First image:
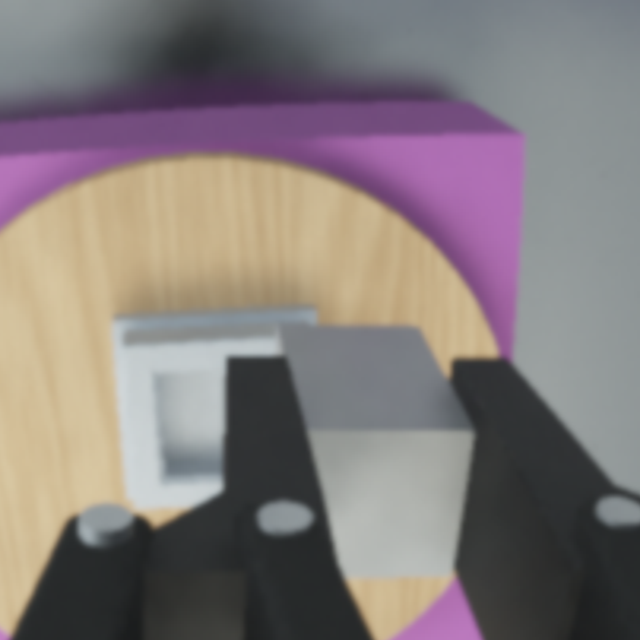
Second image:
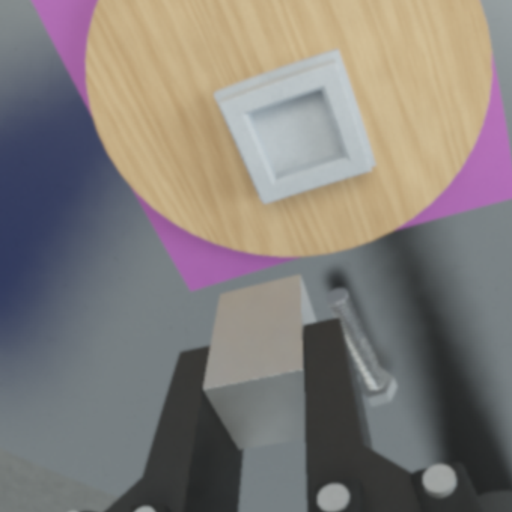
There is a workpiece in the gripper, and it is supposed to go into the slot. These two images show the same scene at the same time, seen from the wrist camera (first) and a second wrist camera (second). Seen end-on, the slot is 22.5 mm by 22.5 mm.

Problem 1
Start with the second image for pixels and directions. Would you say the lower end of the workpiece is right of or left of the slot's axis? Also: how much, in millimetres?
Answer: 5 mm left

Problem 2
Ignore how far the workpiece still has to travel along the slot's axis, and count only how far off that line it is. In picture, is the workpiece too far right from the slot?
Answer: No

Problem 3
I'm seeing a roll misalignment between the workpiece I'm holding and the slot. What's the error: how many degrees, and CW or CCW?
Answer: 3° CW

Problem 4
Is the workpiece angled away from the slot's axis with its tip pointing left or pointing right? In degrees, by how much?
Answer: 0°

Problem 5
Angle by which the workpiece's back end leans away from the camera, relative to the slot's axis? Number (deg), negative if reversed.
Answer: -1

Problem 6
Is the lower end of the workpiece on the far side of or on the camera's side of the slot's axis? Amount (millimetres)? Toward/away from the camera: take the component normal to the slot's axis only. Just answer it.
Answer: 31 mm to the far side

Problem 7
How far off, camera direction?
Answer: 31 mm too far from the camera.
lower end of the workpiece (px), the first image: (343, 389)
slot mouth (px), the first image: (220, 426)
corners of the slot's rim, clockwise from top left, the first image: (157, 375), (278, 369), (279, 474), (165, 480)
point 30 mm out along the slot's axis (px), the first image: (228, 506)
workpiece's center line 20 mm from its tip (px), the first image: (364, 457)
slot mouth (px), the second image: (297, 137)
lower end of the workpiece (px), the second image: (272, 316)
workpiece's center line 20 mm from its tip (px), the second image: (269, 372)
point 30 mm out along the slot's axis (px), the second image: (298, 176)
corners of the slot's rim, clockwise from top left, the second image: (247, 115), (321, 90), (345, 158), (275, 181)
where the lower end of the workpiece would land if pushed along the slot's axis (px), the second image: (277, 229)
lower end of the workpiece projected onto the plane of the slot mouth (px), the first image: (305, 287)
